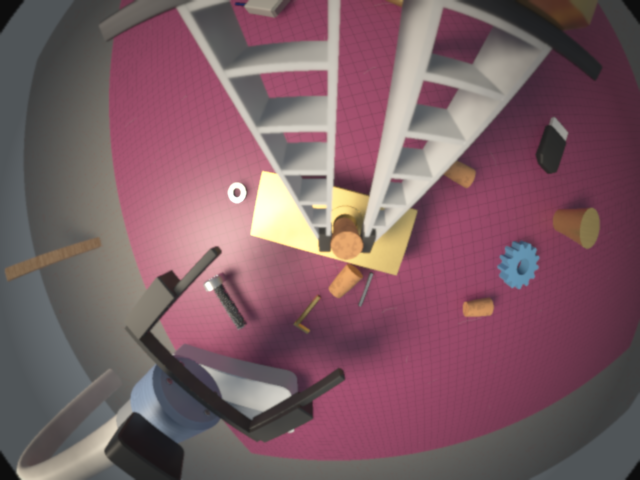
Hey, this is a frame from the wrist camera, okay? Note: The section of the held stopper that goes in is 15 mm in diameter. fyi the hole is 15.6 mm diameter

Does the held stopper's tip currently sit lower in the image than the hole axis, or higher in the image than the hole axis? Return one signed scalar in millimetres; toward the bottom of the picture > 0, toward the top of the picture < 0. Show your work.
Tip at (344, 227), hole at (345, 226)
Gap along the axis ≈ 7.7 mm
Pushed straight in, it lands at (345, 225)
Its miss has a component of 0.5 px toward the top of the picture
Scale that way ≈ 1.58 px/mm
Offset = 0.5 / 1.58 = 0.3 mm
So: -0.3

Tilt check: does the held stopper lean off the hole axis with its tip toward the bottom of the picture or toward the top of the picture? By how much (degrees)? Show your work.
Tip at (344, 227)
20 mm back along its center line: (346, 242)
If it were straight, that would be at (341, 234)
The difference has a component of 8.4 px toward the bottom of the picture
At about 1.9 px/mm, that's 8.4 / 1.9 = 4.4 mm
Its rear end leans asin(4.4 / 20) = 13° that way, so its tip points toward the top of the picture
So: Up, 13°

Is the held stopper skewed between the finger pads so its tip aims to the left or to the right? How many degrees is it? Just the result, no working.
0°

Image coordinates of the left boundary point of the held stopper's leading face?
(333, 227)

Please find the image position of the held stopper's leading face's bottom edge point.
(343, 237)

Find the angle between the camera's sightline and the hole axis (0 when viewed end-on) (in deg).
10°

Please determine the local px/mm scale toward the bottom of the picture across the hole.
1.6

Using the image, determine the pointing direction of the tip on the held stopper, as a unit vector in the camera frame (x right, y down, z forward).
[0.03, -0.44, 0.90]

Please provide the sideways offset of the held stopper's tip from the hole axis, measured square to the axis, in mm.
0.3 mm
